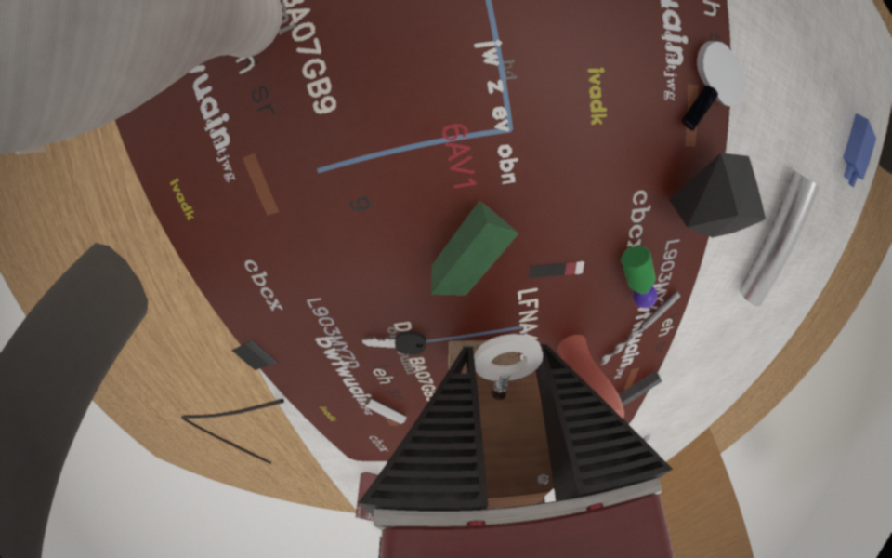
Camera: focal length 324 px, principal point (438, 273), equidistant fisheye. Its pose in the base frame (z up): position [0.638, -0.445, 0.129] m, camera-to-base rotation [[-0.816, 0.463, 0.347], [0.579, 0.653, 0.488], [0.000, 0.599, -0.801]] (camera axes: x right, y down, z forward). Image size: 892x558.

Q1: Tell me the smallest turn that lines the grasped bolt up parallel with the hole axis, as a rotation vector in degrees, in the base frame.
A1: [2, -2, 0]
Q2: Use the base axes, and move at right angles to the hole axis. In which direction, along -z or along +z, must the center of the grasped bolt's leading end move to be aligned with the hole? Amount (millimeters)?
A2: +z, 0.4 mm
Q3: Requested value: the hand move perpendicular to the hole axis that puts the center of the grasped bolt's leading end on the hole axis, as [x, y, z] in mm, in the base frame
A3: [0.0, 0.0, 0.4]
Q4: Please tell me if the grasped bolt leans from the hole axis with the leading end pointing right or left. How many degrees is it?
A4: left, 1°
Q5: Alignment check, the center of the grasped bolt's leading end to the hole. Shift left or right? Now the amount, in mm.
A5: right, 0.2 mm
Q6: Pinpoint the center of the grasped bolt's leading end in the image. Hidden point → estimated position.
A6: (500, 387)
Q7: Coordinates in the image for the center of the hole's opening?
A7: (498, 393)
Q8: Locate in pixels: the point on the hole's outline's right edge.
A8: (506, 395)
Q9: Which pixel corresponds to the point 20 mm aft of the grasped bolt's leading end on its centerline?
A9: (507, 361)
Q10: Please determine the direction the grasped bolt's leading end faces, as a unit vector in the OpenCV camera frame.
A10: [0.00, 0.77, 0.64]
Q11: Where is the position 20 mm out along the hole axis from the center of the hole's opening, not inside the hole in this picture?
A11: (505, 367)
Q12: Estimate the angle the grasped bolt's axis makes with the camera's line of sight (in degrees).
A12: 32°
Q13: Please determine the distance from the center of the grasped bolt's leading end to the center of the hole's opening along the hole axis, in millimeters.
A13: 4.8 mm
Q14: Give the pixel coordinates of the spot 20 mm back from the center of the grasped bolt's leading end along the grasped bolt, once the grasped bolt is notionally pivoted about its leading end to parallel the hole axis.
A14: (507, 359)
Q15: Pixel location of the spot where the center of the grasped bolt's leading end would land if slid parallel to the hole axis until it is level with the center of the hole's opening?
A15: (498, 393)
